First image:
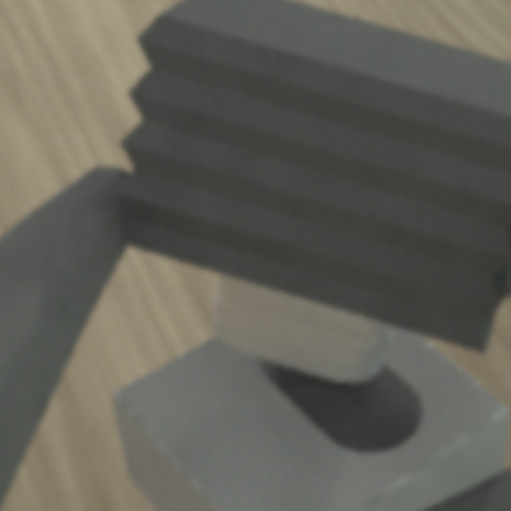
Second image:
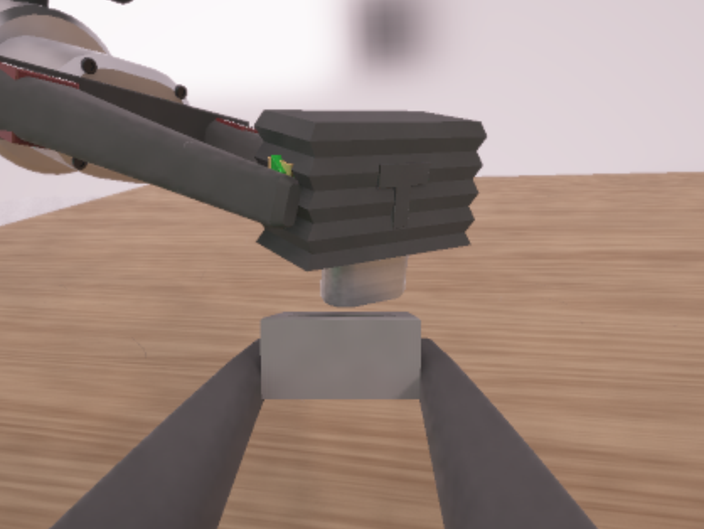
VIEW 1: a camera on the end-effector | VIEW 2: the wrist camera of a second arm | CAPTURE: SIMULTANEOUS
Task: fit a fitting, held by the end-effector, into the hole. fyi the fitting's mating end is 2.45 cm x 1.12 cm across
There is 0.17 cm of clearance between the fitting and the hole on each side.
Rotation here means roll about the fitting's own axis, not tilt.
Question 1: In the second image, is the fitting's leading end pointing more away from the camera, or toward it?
Away

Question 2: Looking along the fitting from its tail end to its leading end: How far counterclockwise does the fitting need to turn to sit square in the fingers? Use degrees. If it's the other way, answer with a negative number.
11
